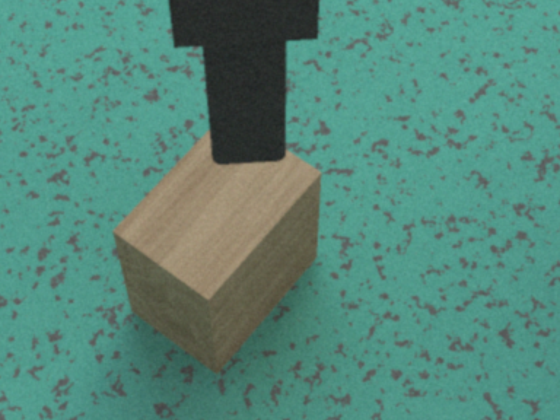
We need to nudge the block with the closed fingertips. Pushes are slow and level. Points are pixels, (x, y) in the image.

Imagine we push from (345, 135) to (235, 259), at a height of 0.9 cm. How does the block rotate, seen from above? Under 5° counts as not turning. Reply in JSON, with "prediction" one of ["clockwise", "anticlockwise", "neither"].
{"prediction": "neither"}
